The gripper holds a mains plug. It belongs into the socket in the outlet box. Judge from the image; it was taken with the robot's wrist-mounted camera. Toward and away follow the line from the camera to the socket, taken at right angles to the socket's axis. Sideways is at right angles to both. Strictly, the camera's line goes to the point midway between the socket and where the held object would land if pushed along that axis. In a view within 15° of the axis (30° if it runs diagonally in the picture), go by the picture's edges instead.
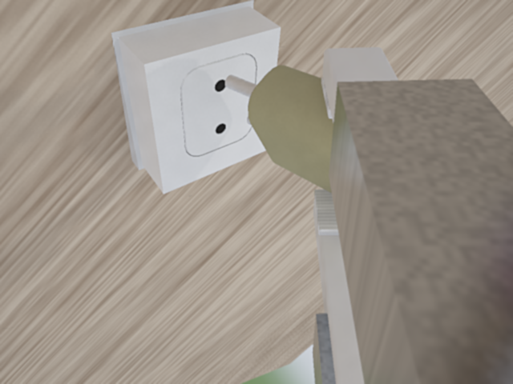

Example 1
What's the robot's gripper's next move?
Tilt the mains plug's back end 14 degrees toward the bottom of the picture, pivoting on its tip. Twist it 26 degrees clockwise, as seen from its back end. Move the mains plug 6.6 mm toward the bottom of the picture and 8.4 mm further from the camera. Then slide it straight in.
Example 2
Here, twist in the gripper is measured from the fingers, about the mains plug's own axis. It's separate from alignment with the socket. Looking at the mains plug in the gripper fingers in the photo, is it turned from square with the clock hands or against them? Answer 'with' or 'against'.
against
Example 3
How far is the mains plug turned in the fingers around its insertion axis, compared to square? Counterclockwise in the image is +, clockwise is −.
27°
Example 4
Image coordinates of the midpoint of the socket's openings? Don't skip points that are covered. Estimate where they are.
(220, 108)
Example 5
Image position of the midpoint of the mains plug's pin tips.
(240, 100)
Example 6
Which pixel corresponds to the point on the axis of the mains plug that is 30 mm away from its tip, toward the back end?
(311, 132)
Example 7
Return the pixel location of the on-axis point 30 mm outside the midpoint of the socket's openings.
(269, 154)
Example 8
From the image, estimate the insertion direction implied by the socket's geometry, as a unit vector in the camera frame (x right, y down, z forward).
[-0.58, -0.62, 0.54]
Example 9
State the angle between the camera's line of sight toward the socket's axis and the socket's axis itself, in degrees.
46 degrees
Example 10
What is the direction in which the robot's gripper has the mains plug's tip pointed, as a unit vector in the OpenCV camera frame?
[-0.72, -0.43, 0.54]
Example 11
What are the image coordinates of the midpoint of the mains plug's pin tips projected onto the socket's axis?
(239, 126)
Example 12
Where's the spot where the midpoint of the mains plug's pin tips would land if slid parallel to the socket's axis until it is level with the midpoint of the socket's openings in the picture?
(220, 82)
